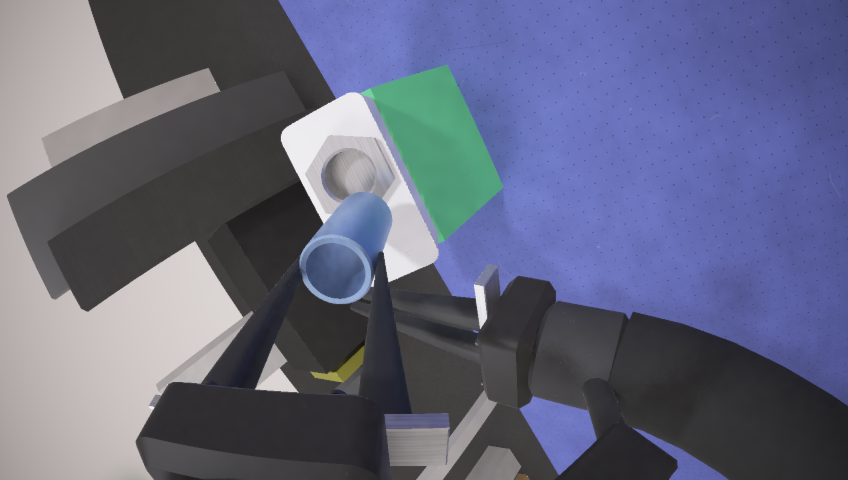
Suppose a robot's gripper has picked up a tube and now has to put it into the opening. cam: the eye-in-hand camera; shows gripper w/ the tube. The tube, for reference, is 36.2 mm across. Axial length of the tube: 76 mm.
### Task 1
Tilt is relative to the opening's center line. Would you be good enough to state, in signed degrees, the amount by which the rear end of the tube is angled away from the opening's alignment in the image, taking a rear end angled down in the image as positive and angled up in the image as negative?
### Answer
+4°
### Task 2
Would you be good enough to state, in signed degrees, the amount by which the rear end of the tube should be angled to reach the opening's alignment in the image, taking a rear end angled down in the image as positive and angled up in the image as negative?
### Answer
-4°
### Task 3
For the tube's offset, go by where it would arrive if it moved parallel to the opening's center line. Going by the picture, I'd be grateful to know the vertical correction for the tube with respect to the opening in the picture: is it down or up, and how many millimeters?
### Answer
Up, 23.4 mm
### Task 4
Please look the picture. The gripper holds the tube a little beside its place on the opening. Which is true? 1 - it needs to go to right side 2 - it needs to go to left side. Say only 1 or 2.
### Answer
2
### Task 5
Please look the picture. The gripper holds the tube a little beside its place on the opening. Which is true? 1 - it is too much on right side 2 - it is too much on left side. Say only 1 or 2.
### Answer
1
